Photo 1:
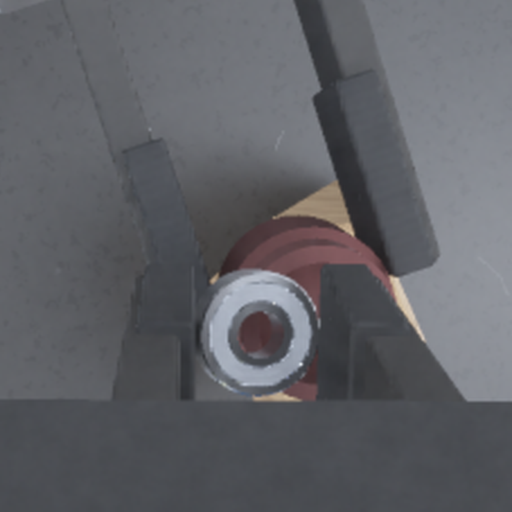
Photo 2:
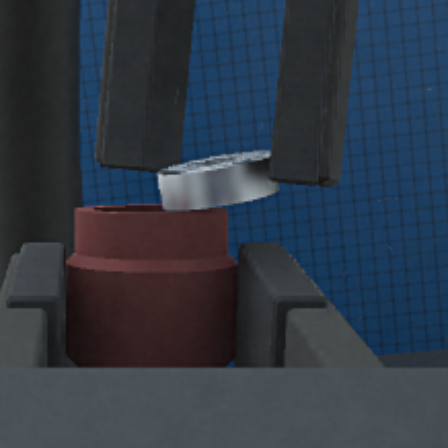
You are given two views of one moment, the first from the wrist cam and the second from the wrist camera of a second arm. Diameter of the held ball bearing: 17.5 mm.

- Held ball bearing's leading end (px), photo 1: (249, 329)
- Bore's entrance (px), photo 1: (320, 324)
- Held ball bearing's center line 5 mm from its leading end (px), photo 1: (259, 334)
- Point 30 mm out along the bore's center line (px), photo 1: (367, 380)
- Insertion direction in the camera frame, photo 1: [-0.07, -0.20, 0.98]
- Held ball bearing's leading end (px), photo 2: (220, 198)
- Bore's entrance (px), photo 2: (151, 209)
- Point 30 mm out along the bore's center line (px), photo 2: (152, 9)
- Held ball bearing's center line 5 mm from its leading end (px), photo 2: (215, 165)
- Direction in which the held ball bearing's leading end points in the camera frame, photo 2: [0.18, 0.97, 0.16]
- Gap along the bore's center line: 2 mm
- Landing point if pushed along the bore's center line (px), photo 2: (220, 210)
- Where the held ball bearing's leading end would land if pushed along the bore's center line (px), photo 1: (248, 327)
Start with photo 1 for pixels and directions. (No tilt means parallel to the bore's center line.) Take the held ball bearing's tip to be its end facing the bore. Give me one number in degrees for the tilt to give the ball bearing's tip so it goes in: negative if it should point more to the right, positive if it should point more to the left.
-9°
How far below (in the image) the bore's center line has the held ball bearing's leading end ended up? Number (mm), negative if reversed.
0
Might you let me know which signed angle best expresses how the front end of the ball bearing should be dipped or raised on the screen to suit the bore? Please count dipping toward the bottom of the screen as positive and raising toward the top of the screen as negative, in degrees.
-6°
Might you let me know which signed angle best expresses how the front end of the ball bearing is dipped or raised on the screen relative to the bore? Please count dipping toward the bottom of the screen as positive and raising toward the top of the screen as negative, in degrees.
+6°
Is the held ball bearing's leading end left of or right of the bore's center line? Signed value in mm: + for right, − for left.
-11
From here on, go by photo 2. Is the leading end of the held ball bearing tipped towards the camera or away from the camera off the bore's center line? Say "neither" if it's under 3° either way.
Away
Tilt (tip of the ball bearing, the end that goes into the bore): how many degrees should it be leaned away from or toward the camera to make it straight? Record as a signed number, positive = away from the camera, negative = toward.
-4°
